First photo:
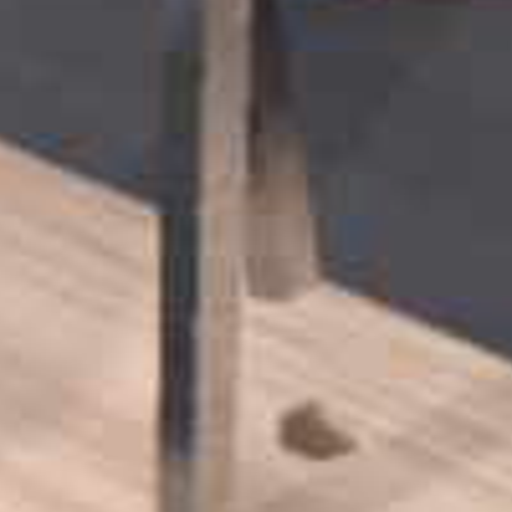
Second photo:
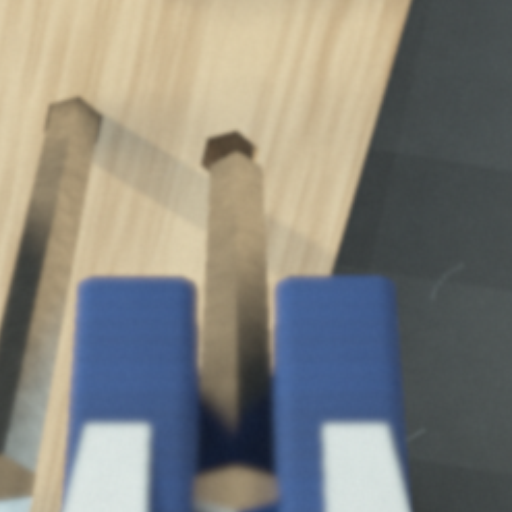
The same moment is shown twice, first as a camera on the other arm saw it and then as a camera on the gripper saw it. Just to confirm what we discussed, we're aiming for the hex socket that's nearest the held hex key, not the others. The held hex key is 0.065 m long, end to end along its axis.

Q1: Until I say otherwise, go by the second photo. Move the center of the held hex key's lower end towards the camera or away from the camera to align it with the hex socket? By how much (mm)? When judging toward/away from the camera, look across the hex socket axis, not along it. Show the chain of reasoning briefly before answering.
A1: The second photo: leading end at (236, 179), hex socket at (229, 157)
The first photo: leading end at (280, 281), hex socket at (319, 430)
Let g be the gap along the axis, d the offset away from the second photo's camera, and s the offset to the right in the second photo
s ≈ 0.6 mm
In the second photo it looks 1.8 mm out along the axis: 0.44 g + 0.9 d = 1.8
In the first photo it looks 8.5 mm out along the axis: 0.71 g - 0.21 d + 0.67 s = 8.5
Solving: g = 10.5 mm, d = -3.1 mm
Answer: away, 3.1 mm

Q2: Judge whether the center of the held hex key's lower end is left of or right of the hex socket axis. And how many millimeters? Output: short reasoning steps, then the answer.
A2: Leading end at (236, 179), hex socket at (229, 157)
Gap along the axis ≈ 10.5 mm
Pushed straight in, it lands at (237, 126)
Its miss has a component of 6.9 px right
Scale that way ≈ 11.33 px/mm
Offset = 6.9 / 11.33 = 0.6 mm
Answer: right, 0.6 mm

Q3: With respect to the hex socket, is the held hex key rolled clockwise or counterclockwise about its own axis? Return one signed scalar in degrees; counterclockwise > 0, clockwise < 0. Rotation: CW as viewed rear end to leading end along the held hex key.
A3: 13

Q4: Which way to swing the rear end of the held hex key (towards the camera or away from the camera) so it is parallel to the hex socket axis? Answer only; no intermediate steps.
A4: away
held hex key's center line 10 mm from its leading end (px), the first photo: (259, 145)
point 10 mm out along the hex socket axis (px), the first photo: (326, 307)
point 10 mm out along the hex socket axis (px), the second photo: (228, 209)
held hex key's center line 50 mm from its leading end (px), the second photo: (236, 431)
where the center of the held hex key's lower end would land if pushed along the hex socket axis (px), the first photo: (275, 410)
